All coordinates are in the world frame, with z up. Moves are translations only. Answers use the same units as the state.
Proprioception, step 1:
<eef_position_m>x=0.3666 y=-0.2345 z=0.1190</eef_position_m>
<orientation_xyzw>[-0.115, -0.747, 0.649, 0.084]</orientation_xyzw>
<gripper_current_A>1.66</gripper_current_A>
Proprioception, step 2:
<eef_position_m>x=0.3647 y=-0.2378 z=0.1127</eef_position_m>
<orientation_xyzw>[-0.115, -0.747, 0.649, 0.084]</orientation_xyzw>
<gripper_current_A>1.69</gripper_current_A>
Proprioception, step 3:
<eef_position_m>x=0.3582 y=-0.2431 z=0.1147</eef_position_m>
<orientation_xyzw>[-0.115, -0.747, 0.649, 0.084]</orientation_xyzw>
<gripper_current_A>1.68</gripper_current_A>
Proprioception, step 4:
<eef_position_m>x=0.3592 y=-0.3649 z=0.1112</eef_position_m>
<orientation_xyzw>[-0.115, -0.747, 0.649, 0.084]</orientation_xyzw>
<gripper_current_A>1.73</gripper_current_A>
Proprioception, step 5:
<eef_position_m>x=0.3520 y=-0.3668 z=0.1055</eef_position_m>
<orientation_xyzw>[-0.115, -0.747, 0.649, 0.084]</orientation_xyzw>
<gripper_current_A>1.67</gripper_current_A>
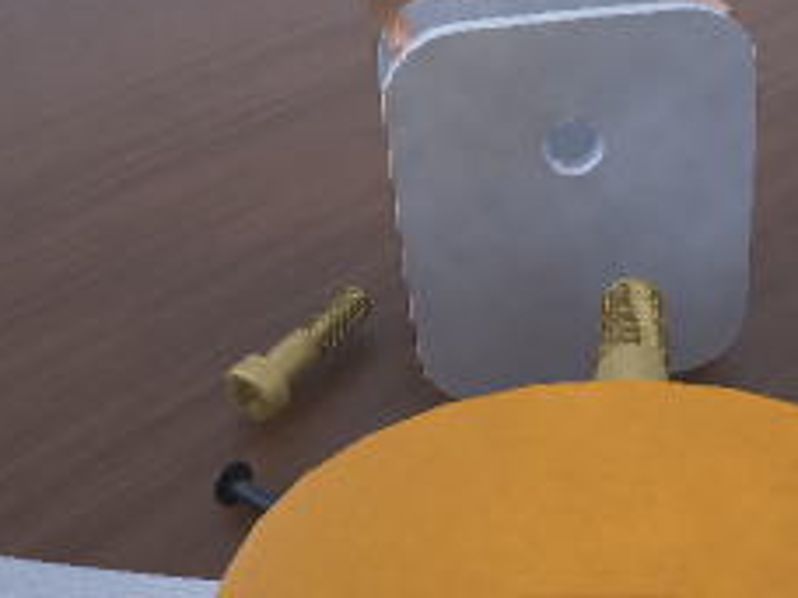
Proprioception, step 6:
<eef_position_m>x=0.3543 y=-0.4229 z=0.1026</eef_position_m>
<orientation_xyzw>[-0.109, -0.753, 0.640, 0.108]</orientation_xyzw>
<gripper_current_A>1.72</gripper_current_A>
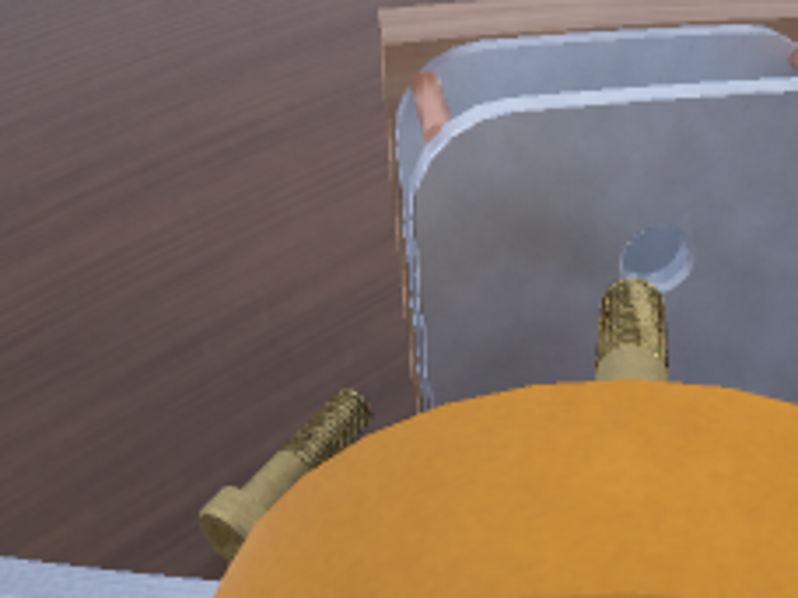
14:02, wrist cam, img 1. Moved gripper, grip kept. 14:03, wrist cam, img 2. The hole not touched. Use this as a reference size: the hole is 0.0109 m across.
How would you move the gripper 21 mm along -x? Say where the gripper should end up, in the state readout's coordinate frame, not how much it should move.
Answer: x=0.3333 y=-0.4229 z=0.1026

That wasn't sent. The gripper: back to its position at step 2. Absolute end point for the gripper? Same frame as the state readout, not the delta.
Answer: x=0.3647 y=-0.2378 z=0.1127
